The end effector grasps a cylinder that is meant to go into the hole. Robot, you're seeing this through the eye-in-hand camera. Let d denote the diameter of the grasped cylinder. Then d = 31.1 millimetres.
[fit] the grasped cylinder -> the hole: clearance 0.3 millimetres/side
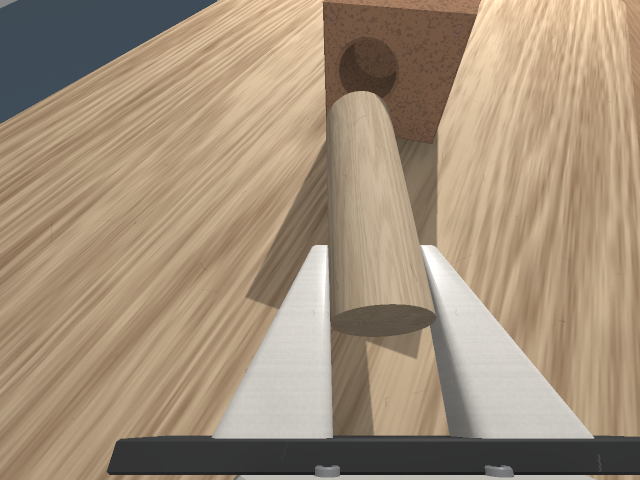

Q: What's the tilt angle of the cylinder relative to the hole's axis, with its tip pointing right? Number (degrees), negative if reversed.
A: -19
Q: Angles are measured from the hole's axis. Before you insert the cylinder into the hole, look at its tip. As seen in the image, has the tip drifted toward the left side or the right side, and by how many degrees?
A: The left side, 19 degrees
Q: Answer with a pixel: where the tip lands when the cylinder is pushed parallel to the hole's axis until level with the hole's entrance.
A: (375, 86)
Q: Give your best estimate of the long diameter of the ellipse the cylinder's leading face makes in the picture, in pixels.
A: 65 px
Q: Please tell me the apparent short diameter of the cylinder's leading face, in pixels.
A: 56 px
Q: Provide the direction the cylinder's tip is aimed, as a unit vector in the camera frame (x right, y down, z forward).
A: [0.00, -0.85, 0.53]
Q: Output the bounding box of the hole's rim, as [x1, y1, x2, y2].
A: [338, 41, 395, 104]
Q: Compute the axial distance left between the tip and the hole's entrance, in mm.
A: 34.7 mm
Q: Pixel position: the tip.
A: (357, 122)
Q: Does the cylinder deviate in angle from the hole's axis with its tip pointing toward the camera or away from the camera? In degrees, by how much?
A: Away, 8 deg
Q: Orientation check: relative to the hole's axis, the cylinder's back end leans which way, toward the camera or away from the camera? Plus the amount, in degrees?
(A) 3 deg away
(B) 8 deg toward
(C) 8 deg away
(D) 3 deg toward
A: B
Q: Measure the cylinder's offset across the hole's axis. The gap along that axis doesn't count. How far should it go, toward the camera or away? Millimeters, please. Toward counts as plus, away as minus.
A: +2.1 mm
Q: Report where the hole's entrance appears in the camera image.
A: (365, 75)
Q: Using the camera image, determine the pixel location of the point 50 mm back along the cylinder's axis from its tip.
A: (366, 199)
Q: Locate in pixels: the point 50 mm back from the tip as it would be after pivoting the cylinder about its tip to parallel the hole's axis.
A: (321, 195)
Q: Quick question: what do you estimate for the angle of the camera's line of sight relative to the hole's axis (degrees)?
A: 29 deg
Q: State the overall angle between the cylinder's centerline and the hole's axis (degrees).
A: 21 deg
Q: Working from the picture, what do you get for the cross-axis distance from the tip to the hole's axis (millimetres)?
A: 7.8 mm
